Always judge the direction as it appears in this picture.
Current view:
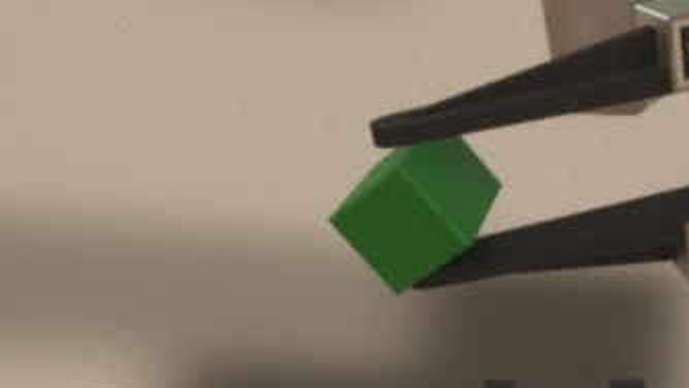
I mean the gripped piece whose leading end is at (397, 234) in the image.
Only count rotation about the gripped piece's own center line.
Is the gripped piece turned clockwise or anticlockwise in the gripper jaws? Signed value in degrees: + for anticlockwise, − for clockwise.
30
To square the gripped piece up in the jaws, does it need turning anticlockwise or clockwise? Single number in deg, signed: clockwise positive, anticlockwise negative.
30
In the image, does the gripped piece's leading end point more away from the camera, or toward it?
Toward
